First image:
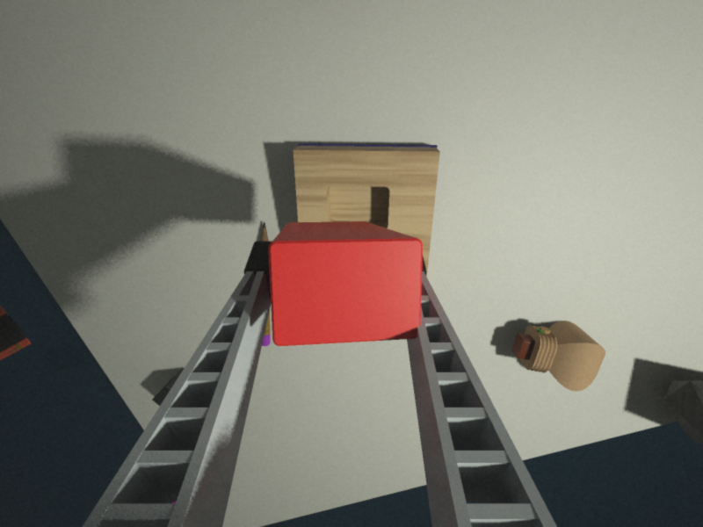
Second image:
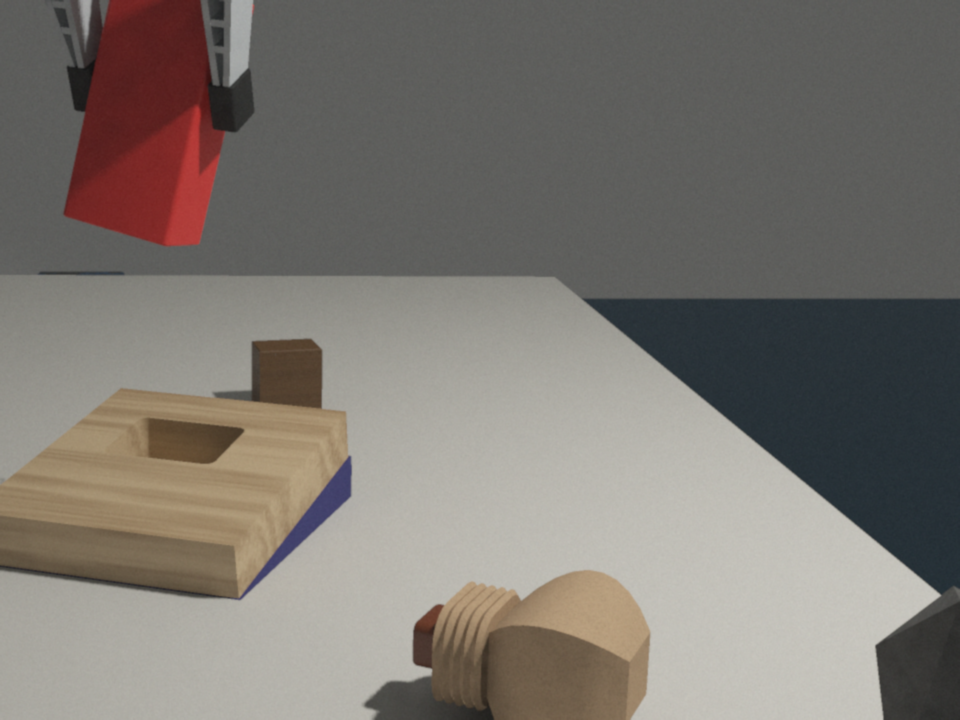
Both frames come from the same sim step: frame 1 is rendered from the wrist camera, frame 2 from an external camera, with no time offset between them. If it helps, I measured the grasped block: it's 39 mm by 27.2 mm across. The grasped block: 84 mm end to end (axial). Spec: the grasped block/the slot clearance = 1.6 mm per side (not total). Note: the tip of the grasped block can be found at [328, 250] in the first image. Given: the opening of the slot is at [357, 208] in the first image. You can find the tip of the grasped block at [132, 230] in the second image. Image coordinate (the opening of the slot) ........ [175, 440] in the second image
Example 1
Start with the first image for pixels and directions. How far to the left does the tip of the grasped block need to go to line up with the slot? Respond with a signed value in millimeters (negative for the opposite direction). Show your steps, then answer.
Tip at [328, 250], slot at [357, 208]
Gap along the axis ≈ 76.5 mm
Pushed straight in, it lands at [343, 204]
Its miss has a component of 14.8 px to the left
Scale that way ≈ 1.47 px/mm
Offset = 14.8 / 1.47 = 10.1 mm
=> -10.1

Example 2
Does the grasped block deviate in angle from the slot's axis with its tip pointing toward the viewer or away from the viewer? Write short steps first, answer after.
Tip at [328, 250]
50 mm back along its center line: [336, 268]
If it were straight, that would be at [309, 306]
The difference has a component of 38.7 px toward the viewer
At about 2.43 px/mm, that's 38.7 / 2.43 = 15.9 mm
Its tail end leans asin(15.9 / 50) = 19° that way, so its tip points away from the viewer
=> away

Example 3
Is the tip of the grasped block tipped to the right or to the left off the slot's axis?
left
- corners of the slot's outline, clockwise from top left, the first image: [326, 185], [390, 186], [387, 230], [327, 228]
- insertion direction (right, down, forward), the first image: [0.08, -0.44, 0.90]
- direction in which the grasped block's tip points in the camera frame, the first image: [-0.13, -0.17, 0.98]
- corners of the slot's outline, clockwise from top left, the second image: [100, 452], [141, 416], [247, 428], [212, 465]
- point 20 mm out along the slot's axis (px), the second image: [170, 388]
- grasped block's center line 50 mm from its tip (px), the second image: [164, 85]
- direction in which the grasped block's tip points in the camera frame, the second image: [-0.26, 0.95, 0.16]
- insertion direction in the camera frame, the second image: [0.01, 0.92, 0.38]
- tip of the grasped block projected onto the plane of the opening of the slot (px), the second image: [154, 434]

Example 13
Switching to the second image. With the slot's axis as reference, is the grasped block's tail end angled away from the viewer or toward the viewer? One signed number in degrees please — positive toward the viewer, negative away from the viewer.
-9

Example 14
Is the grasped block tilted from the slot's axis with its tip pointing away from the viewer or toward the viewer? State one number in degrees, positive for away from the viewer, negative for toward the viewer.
-9
